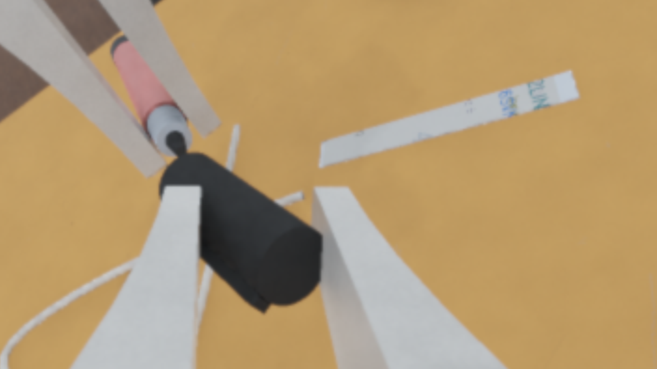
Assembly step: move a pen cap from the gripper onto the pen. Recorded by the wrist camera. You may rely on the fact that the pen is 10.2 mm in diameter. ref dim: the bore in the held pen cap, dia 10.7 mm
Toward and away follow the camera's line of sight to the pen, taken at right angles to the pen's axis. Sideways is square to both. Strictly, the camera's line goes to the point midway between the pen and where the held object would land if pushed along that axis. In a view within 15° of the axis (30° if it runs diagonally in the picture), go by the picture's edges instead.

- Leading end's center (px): [188, 183]
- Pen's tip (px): [181, 152]
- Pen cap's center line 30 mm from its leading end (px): [264, 243]
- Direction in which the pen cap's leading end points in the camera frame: [-0.49, -0.23, 0.84]
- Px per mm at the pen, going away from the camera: 3.8
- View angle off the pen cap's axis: 35 degrees
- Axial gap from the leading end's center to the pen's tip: 19.5 mm
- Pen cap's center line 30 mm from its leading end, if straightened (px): [223, 251]
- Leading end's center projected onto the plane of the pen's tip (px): [172, 151]
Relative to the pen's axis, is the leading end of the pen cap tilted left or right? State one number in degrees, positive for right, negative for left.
-14
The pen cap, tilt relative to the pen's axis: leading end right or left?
Left
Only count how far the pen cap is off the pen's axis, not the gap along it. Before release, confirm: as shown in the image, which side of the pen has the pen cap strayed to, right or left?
Left
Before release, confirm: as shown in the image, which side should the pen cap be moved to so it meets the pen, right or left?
Right
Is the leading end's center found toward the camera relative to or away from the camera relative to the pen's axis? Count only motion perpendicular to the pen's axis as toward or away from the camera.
Toward
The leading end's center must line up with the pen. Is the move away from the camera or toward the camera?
Away
